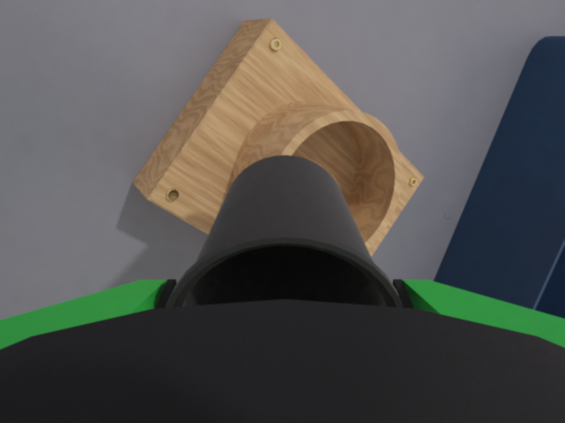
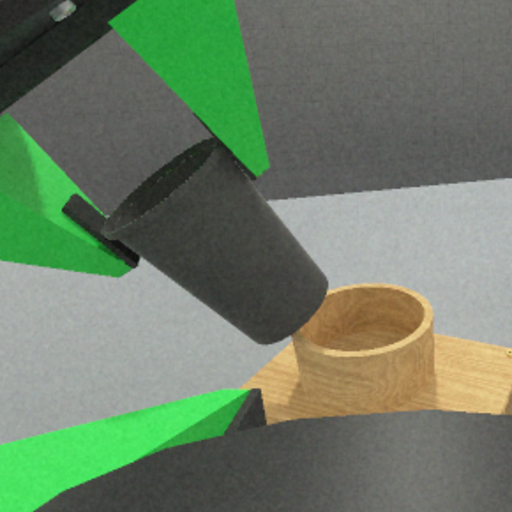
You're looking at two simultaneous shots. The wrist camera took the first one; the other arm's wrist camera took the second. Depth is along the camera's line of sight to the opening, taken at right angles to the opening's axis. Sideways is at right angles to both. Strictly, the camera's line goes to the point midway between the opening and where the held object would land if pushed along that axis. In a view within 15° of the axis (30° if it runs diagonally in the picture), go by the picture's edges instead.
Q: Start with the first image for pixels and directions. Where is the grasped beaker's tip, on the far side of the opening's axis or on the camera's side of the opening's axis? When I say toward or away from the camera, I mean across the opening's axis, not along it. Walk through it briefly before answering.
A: The first image: tip at (284, 212), opening at (339, 193)
The second image: tip at (289, 306), opening at (362, 315)
Let g be the gap along the axis, d the offset away from the first image's camera, and s the offset downward in the first image
s ≈ 12.6 mm
In the first image it looks -11.6 mm out along the axis: 0.65 g + 0.76 d - 0.05 s = -11.6
In the second image it looks 6.0 mm out along the axis: 0.86 g - 0.21 d - 0.46 s = 6.0
Solving: g = 8.4 mm, d = -21.6 mm
Answer: Camera's side
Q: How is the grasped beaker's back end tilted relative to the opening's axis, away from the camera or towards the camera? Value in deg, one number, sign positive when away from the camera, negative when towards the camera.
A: -24
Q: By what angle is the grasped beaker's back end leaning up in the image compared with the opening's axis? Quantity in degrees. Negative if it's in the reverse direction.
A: -19
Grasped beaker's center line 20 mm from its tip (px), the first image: (284, 247)
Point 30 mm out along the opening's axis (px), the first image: (406, 224)
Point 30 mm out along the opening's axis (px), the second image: (353, 239)
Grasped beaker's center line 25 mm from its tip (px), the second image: (237, 256)
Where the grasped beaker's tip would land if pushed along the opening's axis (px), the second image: (293, 326)
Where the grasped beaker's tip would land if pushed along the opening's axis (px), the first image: (270, 203)
